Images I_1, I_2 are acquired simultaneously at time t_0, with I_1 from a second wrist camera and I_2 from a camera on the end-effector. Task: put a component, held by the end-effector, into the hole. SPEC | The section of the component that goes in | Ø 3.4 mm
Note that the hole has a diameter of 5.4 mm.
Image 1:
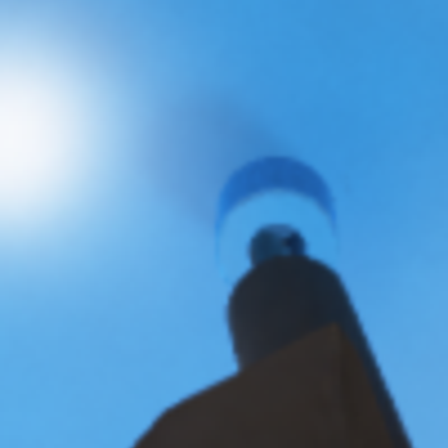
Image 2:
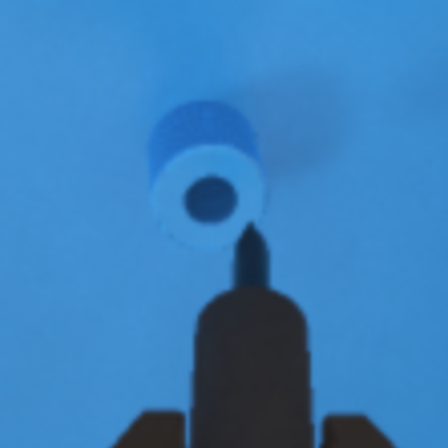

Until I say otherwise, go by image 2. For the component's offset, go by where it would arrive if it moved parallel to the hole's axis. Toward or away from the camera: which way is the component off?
Away from the camera
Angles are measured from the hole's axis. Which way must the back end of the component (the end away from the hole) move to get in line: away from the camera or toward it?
Toward it
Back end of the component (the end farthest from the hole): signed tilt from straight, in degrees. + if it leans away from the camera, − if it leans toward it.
3°
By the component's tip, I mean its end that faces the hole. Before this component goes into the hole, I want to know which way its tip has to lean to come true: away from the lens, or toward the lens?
Away from the lens
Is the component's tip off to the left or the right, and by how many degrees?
The right, 6°
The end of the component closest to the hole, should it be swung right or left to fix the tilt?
It should be swung left.
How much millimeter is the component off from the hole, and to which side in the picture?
3.5 mm to the right
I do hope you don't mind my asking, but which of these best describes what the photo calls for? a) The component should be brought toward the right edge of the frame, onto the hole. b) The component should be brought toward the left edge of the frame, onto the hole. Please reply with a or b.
b
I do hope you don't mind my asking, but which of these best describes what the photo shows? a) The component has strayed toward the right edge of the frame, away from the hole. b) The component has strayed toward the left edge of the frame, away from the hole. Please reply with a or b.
a
